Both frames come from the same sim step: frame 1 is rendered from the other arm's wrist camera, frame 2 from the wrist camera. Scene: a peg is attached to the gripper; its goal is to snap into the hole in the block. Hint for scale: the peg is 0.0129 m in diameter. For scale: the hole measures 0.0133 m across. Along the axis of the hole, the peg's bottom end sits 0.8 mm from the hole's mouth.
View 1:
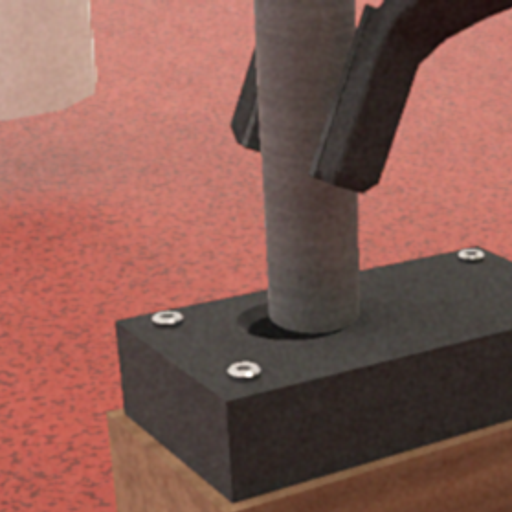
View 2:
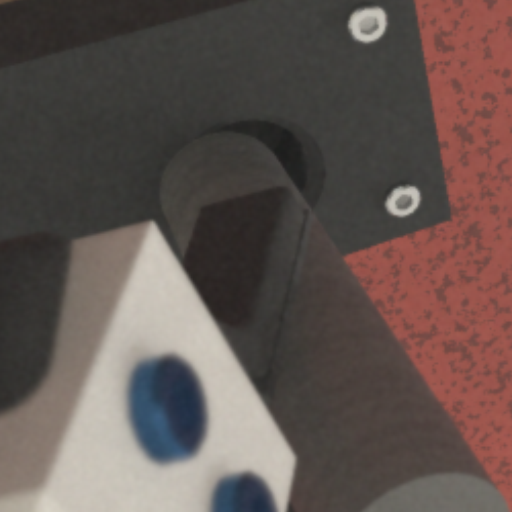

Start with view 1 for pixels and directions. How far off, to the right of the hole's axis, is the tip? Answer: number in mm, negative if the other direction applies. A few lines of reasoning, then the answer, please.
Tip at x=314, y=311, hole at x=294, y=319
Gap along the axis ≈ 0.8 mm
Pushed straight in, it lands at x=314, y=317
Its miss has a component of 20.9 px right
Scale that way ≈ 7.07 px/mm
Offset = 20.9 / 7.07 = 3.0 mm
Answer: 3.0
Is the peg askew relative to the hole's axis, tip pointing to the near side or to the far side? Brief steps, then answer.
If it were straight, the peg would be seen about 70° from end-on
It's seen about 63° from end-on
Its back end leans 70 - 63 = 7° to the near side, so its tip points to the far side
Answer: Far side
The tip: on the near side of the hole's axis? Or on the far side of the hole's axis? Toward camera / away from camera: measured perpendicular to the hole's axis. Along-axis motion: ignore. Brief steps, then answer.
View 1: tip at x=314, y=311, hole at x=294, y=319
View 2: tip at x=222, y=189, hole at x=250, y=182
Let g be the gap along the axis, d the offset away from view 1's camera, and s the offset to the right in view 1
s ≈ 3.0 mm
In view 1 it looks 1.0 mm out along the axis: 0.93 g + 0.35 d = 1.0
In view 2 it looks -2.9 mm across the axis (right is positive): -0.58 d - 0.82 s = -2.9
Solving: g = 0.8 mm, d = 0.8 mm
Answer: Far side
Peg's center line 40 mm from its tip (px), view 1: x=305, y=30
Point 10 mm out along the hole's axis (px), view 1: x=291, y=252
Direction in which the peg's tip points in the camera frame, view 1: [-0.05, 0.85, 0.53]
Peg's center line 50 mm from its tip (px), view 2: x=384, y=482
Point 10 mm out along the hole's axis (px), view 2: x=272, y=233
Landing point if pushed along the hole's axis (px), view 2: x=221, y=185
